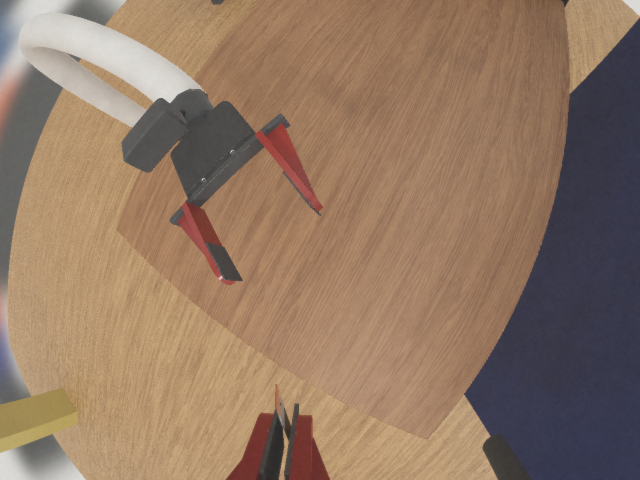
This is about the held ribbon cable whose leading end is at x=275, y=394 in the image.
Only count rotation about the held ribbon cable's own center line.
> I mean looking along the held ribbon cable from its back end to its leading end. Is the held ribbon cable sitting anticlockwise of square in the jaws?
no
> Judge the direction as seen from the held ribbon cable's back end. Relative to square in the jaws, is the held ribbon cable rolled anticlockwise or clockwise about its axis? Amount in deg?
clockwise, 8 degrees
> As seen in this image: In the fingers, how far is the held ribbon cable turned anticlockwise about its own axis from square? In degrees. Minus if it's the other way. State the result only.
8
